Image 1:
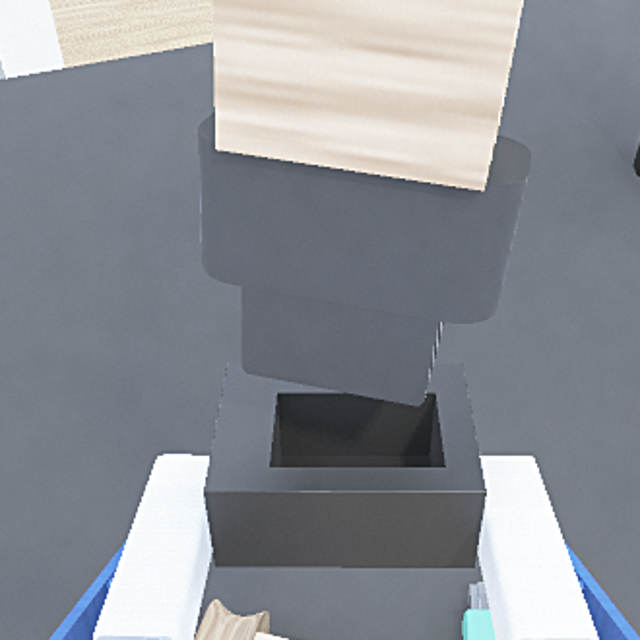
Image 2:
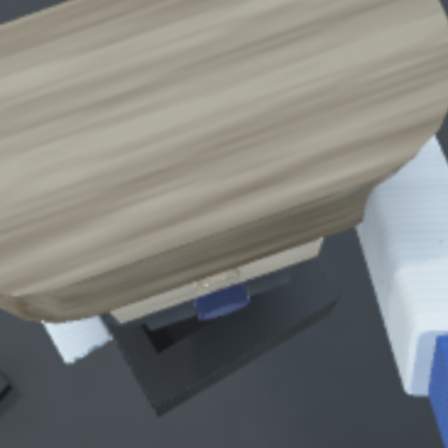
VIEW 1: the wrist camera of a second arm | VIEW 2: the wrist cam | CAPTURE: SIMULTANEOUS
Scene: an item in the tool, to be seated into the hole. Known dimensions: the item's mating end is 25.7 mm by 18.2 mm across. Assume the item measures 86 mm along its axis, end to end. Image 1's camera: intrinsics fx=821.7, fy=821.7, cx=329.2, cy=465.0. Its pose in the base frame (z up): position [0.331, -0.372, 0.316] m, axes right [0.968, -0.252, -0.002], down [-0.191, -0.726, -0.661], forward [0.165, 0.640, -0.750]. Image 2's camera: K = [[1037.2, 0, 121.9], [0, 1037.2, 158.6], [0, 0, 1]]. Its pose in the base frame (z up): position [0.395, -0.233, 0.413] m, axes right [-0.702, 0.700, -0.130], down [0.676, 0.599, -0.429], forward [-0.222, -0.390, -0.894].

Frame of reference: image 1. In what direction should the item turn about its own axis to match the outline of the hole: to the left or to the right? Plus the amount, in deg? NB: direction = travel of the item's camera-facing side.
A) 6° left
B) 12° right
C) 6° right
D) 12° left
B
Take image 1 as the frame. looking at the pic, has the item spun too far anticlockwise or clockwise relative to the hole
clockwise
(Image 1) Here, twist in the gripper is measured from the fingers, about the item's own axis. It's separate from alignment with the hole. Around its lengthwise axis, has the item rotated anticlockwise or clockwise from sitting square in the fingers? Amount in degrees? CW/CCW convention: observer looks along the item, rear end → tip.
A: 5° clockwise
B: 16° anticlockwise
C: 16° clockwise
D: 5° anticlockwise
B
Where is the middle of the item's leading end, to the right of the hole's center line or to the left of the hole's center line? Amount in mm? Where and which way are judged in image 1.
Left, 1.9 mm
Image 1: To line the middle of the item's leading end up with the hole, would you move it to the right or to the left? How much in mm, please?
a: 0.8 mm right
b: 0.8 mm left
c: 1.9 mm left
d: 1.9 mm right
d
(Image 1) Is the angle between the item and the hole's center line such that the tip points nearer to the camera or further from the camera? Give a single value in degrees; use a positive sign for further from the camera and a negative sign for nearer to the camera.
-2
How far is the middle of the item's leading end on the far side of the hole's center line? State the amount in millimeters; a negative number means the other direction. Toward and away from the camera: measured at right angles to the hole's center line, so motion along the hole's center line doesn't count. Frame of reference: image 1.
0.9
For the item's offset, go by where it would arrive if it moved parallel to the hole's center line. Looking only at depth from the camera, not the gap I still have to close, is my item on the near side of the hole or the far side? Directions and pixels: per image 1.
It's on the far side.
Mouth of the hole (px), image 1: (356, 427)
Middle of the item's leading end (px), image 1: (344, 357)
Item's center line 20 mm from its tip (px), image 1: (357, 227)
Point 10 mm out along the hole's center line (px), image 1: (357, 375)
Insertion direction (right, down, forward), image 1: [0.01, 0.75, 0.67]
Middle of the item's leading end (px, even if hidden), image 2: (203, 260)
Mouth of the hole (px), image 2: (191, 277)
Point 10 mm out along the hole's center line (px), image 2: (191, 264)
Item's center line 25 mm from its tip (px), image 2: (196, 230)
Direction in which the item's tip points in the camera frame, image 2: [0.12, 0.28, 0.95]
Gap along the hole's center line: 12.5 mm
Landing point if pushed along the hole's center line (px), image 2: (202, 276)
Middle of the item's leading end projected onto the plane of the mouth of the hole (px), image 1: (344, 424)
